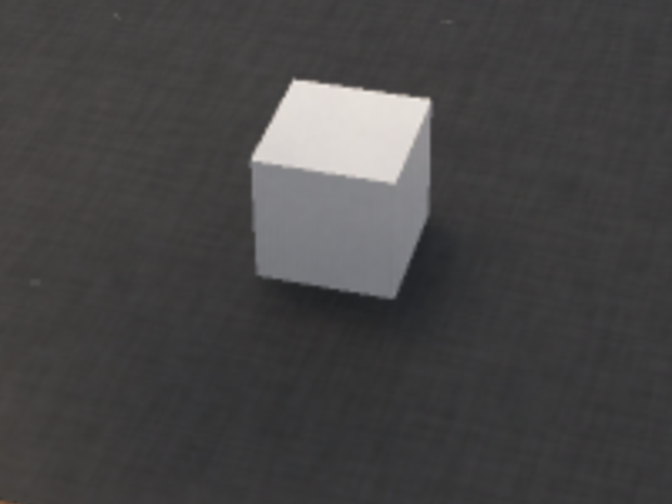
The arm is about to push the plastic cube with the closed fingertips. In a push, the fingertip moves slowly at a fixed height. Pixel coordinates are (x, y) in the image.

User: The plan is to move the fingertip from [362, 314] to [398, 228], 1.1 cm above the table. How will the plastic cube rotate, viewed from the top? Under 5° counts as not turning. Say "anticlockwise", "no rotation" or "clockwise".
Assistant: anticlockwise
